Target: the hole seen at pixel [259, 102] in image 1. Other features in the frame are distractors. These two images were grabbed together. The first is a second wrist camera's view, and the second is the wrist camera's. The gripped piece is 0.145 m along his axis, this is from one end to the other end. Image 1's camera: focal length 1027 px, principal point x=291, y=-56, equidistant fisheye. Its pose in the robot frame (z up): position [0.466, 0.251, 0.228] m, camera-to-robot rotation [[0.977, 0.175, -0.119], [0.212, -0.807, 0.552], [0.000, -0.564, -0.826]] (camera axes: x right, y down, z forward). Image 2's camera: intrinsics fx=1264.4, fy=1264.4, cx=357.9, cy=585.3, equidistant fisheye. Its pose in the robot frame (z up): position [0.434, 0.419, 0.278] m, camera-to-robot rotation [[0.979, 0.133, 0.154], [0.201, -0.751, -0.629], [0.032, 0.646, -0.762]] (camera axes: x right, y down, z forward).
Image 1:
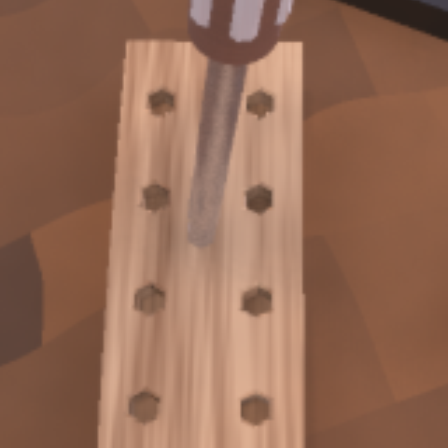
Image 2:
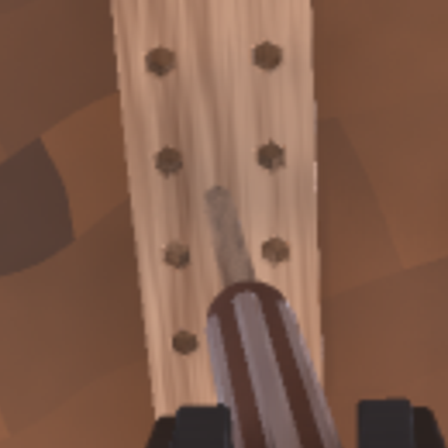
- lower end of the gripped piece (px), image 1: x=200, y=235
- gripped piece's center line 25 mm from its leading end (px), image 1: x=209, y=180
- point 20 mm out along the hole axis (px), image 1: x=256, y=59
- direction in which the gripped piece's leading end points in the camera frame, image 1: [-0.14, 0.65, 0.75]
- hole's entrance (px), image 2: x=266, y=57
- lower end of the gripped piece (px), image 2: x=217, y=198
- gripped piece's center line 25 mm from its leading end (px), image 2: x=226, y=232
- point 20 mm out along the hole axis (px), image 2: x=262, y=86
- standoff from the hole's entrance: 0.6 mm
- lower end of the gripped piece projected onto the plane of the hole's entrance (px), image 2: x=217, y=197
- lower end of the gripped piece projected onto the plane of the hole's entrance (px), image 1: x=200, y=236
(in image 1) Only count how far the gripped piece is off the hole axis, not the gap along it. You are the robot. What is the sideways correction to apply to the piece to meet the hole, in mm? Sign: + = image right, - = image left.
+16.3 mm
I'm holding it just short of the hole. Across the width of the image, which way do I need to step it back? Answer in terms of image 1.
To the right.
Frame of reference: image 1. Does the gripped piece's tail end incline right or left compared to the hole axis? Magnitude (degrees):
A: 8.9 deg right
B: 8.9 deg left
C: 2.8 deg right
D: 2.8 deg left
A
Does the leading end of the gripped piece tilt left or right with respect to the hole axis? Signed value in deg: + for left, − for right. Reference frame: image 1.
8.9
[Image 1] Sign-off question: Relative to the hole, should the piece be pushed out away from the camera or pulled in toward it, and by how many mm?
Out away from the camera, 28.8 mm
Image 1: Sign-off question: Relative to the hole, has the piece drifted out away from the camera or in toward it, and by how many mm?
In toward the camera, 28.8 mm
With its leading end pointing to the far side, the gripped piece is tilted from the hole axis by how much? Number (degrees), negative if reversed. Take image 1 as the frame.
-5.4
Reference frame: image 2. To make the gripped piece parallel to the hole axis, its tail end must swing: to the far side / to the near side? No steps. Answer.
far side
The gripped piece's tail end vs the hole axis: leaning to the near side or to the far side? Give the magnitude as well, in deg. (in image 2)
8.1 deg to the near side
